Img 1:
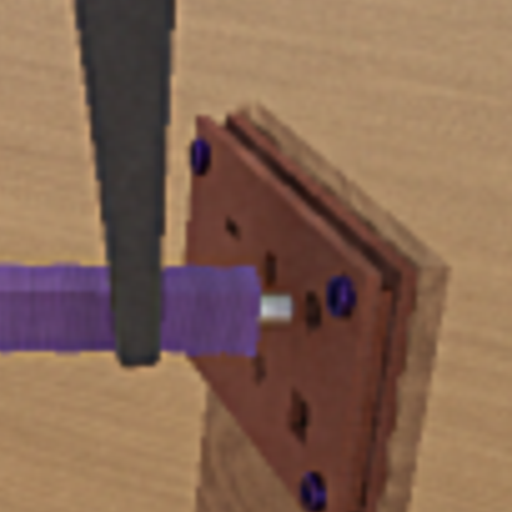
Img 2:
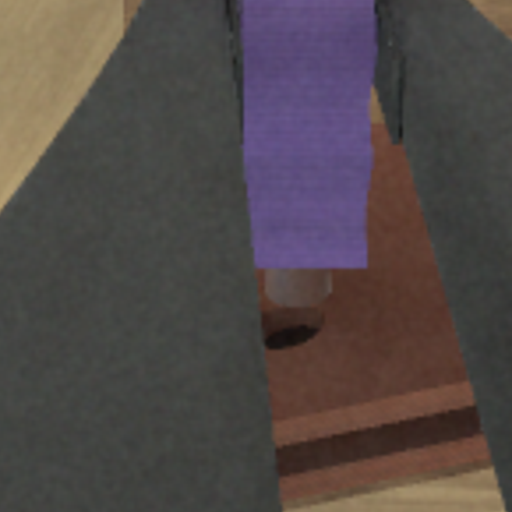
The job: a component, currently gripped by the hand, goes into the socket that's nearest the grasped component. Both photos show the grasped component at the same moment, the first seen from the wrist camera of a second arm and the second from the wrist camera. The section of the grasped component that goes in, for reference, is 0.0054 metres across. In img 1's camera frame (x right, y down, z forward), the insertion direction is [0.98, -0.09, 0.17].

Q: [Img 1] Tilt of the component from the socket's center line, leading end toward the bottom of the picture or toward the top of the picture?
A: down
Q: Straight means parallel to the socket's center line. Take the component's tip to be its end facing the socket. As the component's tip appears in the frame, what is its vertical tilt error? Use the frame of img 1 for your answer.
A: Tip tilted down
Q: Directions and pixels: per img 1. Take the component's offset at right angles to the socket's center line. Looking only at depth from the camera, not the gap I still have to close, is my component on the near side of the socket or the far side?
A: It's on the far side.
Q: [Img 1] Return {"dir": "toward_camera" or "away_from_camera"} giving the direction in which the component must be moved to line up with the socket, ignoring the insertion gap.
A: {"dir": "toward_camera"}
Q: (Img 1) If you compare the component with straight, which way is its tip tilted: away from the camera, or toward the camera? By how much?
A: Toward the camera, 13 degrees
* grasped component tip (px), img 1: (289, 310)
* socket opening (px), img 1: (312, 313)
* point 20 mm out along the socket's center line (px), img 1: (185, 322)
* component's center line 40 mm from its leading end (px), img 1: (24, 307)
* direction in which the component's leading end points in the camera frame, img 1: [1.00, 0.02, -0.05]
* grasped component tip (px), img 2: (296, 290)
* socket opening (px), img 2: (286, 325)
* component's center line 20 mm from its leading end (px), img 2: (302, 71)
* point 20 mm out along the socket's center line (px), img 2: (231, 118)
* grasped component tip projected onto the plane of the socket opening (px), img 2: (304, 320)
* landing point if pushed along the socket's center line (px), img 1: (308, 309)
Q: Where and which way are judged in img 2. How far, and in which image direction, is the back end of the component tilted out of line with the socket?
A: 14° to the right
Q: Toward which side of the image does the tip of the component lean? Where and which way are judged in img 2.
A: Left
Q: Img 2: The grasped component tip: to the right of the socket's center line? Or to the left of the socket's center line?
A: right
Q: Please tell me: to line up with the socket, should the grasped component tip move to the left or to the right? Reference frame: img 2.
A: left
